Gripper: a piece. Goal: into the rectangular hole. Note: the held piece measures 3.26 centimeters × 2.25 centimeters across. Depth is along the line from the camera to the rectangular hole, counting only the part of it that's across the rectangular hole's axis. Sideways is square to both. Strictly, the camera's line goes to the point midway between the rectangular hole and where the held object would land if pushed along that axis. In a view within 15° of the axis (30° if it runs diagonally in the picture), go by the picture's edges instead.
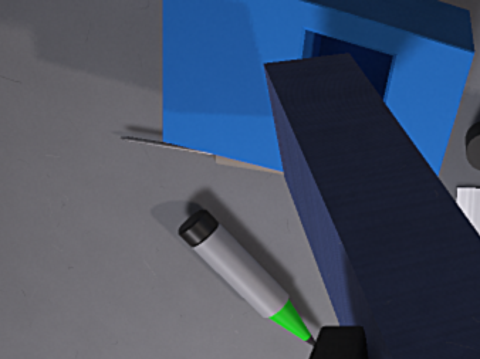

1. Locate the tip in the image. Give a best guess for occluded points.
(315, 118)

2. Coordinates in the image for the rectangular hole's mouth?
(339, 102)

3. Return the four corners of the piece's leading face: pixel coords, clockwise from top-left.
(263, 63), (349, 53), (359, 165), (284, 177)

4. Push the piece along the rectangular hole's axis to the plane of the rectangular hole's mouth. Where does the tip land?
(330, 82)

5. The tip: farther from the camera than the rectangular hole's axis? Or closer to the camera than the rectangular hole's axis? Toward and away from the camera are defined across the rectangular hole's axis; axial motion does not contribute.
closer

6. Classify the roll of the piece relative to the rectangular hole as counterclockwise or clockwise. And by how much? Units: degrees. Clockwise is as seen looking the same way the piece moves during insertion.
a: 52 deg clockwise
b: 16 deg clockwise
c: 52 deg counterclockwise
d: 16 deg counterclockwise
d

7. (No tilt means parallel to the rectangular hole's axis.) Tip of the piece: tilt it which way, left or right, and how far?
20° to the right

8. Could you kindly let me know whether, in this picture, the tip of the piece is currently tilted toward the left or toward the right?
The tip is tilted toward the left.

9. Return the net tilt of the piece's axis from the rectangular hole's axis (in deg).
21
